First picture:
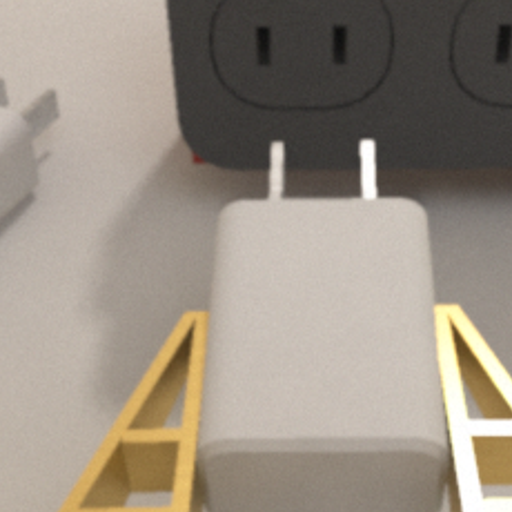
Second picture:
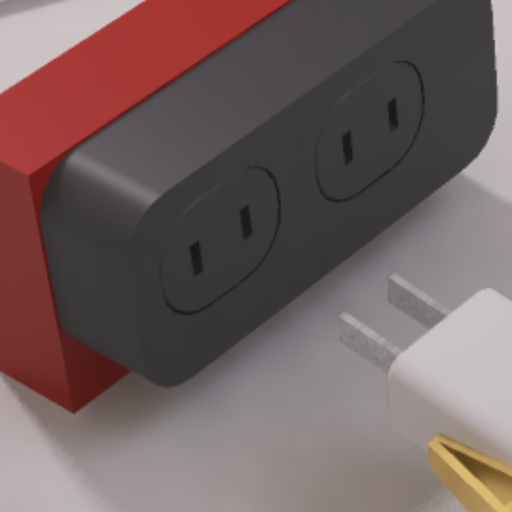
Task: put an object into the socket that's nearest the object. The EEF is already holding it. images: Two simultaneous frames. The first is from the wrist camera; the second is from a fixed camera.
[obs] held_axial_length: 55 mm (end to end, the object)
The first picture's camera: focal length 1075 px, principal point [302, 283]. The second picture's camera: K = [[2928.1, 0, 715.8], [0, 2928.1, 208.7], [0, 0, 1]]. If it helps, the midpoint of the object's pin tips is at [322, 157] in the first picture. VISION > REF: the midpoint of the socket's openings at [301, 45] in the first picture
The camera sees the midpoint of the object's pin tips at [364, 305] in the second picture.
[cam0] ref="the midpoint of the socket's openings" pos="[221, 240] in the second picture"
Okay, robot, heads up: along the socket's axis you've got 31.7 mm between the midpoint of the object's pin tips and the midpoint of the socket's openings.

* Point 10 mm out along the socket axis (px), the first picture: [301, 75]
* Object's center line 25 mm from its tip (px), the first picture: [322, 286]
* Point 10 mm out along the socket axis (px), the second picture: [262, 261]
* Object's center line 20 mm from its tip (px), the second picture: [449, 362]
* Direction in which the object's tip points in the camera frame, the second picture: [-0.78, -0.49, 0.38]
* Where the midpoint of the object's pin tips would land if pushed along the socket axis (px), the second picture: [233, 236]
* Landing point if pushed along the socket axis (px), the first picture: [319, 51]
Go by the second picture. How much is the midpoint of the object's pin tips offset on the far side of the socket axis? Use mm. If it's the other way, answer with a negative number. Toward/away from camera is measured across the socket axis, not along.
2.7
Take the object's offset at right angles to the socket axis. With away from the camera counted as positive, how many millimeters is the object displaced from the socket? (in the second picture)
2.7 mm
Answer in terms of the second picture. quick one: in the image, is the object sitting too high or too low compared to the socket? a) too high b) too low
a
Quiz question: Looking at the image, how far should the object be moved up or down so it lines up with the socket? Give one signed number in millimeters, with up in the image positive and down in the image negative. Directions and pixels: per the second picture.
-1.6 mm
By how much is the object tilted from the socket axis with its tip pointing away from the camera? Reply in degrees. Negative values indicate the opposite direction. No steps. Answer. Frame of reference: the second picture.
-5.6
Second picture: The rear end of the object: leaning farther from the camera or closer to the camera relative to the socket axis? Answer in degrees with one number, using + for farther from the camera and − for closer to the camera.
5.6
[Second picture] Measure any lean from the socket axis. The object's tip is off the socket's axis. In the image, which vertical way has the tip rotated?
Up
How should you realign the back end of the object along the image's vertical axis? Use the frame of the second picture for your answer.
Tilt it up
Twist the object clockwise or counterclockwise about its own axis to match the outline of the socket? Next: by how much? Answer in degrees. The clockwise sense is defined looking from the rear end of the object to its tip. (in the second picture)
1.1° clockwise
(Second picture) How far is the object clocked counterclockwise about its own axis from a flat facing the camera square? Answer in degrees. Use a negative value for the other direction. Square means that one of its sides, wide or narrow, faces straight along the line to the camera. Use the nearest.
-34.7
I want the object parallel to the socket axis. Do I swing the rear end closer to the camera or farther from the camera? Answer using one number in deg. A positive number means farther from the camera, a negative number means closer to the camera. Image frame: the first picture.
-8.0
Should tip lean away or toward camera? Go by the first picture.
away
